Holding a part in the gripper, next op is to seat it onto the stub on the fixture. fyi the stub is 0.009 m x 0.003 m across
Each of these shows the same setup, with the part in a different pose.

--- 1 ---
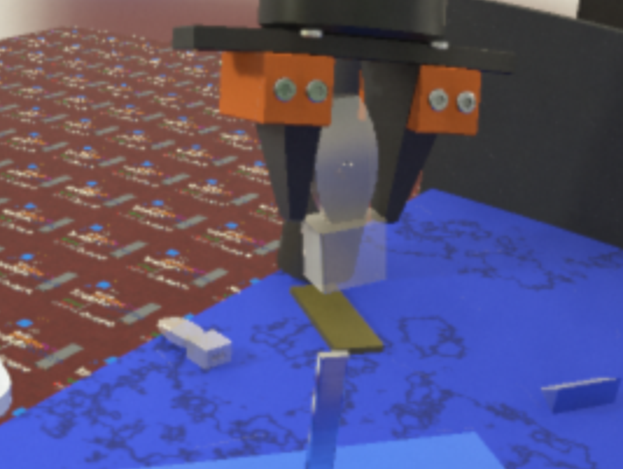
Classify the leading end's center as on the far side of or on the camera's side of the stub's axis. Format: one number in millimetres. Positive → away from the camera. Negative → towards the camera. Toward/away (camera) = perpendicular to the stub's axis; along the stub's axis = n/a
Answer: -2
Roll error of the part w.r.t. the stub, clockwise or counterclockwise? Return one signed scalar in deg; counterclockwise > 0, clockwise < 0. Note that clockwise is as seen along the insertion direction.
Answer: +4
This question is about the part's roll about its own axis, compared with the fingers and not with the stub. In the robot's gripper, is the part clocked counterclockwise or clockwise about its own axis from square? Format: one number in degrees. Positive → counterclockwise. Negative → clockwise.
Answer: +3
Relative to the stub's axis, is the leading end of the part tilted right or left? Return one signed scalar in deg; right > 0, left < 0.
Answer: +8
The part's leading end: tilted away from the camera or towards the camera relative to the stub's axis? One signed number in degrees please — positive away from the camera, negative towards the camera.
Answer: +3
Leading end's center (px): [345, 277]
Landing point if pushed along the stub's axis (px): [335, 357]

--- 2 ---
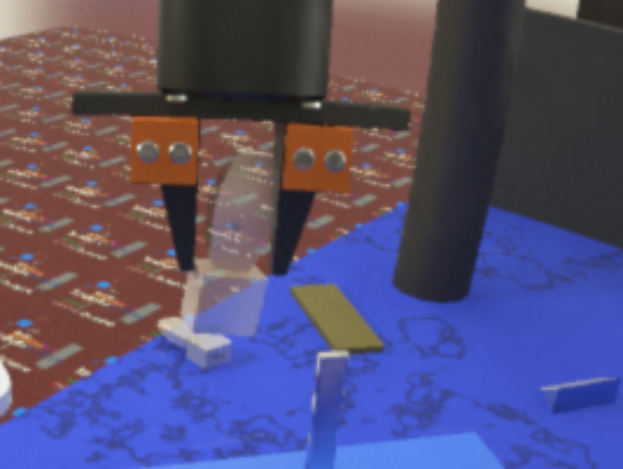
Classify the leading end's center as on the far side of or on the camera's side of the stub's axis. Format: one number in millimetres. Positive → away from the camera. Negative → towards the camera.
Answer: +1
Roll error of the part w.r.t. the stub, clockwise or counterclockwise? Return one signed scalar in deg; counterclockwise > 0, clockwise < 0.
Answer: +1
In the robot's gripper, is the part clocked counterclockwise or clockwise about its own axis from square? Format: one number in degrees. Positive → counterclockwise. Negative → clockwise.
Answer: +15
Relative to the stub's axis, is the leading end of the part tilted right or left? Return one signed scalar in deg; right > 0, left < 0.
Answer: -7
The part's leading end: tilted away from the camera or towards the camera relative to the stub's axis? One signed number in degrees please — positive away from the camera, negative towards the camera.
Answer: -6
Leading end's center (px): [217, 325]
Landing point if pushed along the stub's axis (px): [216, 342]

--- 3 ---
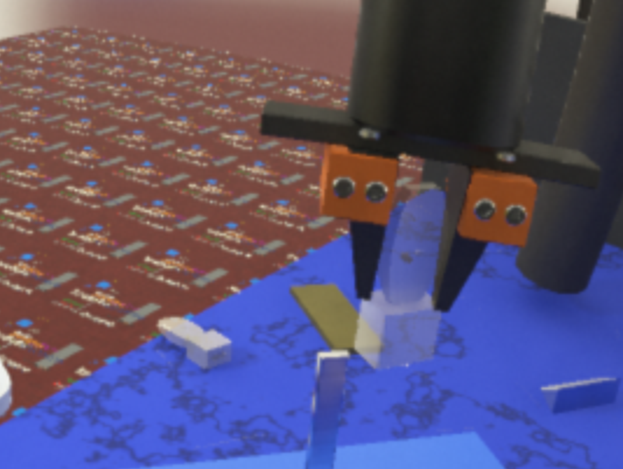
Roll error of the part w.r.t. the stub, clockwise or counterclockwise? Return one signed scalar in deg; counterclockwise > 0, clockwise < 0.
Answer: +9
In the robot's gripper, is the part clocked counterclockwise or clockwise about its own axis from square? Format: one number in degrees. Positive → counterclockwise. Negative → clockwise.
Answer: +30
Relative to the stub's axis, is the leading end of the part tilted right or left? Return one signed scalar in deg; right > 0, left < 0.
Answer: -1
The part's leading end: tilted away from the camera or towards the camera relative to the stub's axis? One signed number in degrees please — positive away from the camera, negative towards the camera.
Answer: +2
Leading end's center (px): [393, 353]
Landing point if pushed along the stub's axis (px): [392, 361]

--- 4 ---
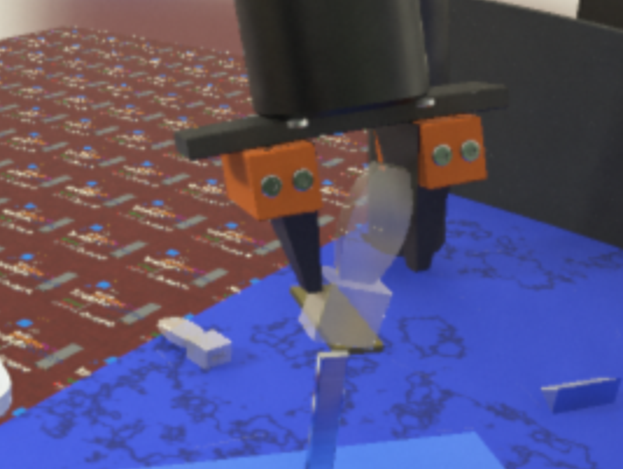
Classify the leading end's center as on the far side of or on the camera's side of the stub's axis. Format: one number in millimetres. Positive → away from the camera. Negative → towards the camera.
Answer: 0
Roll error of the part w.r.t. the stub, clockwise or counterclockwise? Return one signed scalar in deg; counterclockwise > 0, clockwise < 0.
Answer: -2
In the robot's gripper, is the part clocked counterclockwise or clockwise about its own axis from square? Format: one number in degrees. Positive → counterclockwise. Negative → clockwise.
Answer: 0
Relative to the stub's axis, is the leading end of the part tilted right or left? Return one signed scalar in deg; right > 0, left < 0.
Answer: -11
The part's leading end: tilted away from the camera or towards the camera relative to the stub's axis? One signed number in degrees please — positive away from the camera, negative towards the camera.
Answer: -5
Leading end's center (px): [335, 335]
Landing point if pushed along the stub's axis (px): [333, 354]

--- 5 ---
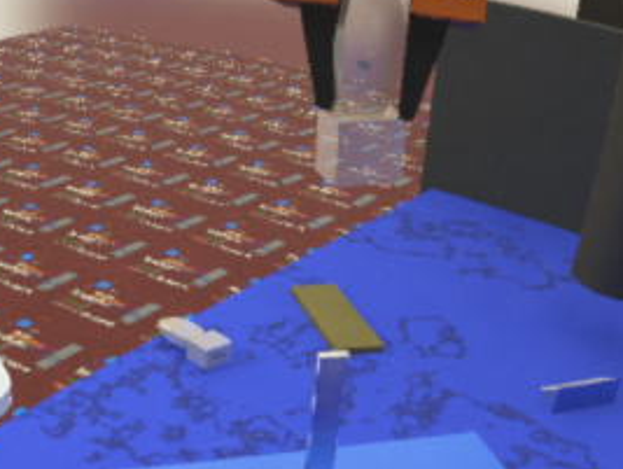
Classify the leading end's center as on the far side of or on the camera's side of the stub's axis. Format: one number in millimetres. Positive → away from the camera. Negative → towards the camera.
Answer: -4
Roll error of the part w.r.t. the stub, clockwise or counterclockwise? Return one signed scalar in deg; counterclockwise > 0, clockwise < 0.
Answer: +4
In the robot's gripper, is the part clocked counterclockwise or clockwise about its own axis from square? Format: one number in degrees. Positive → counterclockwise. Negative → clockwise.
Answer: +31
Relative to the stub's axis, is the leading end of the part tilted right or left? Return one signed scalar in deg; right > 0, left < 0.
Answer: +2
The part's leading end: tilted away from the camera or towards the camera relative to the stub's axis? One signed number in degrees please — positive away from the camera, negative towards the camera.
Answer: +4
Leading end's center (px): [358, 175]
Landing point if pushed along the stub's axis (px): [335, 361]

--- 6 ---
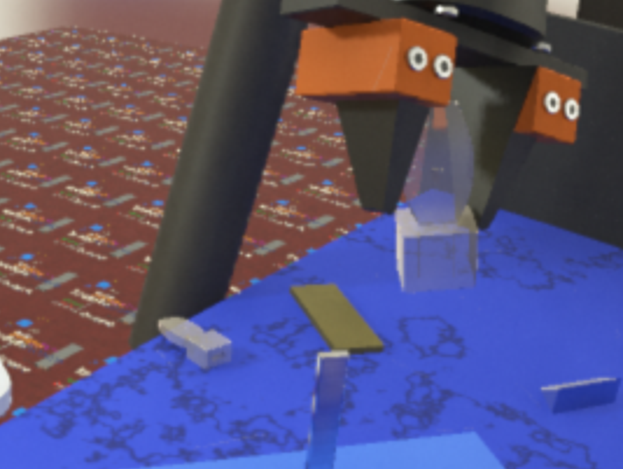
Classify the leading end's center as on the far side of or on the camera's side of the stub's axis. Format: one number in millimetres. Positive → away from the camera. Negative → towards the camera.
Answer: -9
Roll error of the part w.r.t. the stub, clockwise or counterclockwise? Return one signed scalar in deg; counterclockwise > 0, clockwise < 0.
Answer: -16
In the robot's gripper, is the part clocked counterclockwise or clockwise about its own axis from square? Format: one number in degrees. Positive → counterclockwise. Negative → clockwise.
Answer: -28
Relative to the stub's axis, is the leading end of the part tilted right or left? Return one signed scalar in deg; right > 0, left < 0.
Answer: +8
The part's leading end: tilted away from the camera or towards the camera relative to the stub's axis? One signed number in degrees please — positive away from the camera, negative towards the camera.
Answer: +13
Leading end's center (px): [436, 276]
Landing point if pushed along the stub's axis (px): [417, 382]
